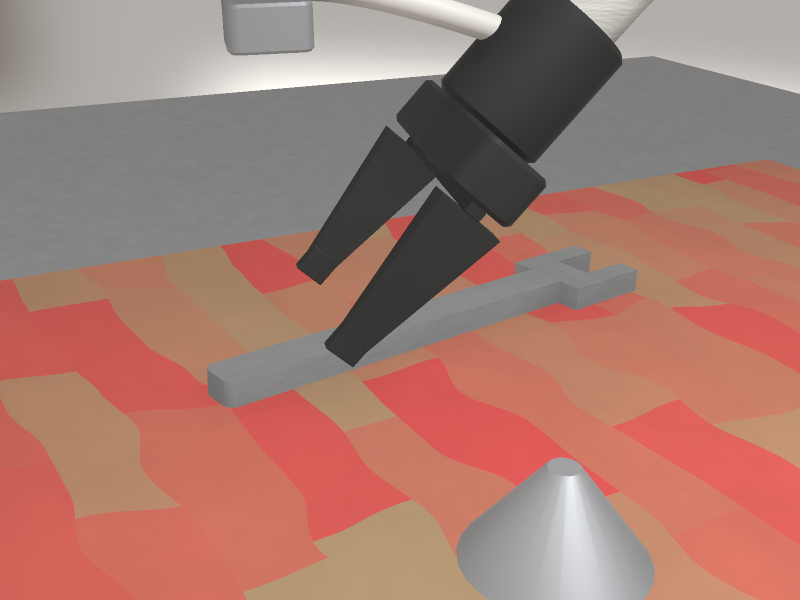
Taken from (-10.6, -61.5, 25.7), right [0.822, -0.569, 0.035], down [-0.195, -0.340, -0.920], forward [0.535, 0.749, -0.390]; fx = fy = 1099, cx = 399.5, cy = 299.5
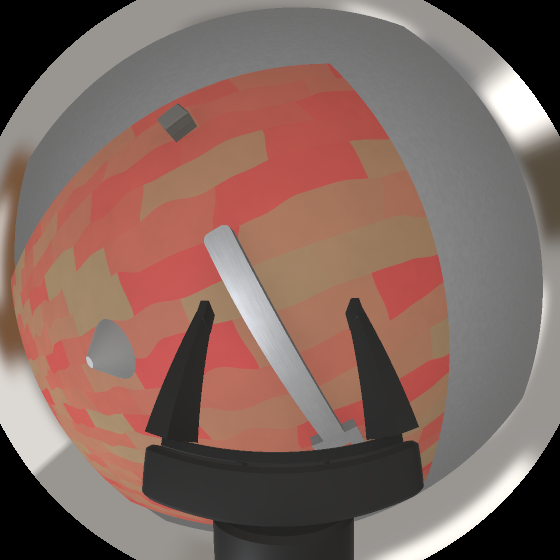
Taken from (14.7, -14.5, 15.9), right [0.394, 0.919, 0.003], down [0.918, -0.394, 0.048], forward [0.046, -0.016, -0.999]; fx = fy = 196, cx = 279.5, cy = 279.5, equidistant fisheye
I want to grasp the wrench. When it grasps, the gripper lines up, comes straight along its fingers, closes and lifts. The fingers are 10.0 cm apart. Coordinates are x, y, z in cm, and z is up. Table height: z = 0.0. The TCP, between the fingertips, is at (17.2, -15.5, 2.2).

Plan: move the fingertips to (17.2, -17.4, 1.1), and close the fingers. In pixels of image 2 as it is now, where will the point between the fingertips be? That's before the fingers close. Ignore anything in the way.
(257, 314)

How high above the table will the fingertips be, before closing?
1.1 cm

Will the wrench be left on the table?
Yes

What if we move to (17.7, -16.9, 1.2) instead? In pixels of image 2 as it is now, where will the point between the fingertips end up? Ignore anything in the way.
(265, 318)

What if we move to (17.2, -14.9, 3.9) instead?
(289, 309)

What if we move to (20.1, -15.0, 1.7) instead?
(301, 339)

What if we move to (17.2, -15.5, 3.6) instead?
(280, 312)
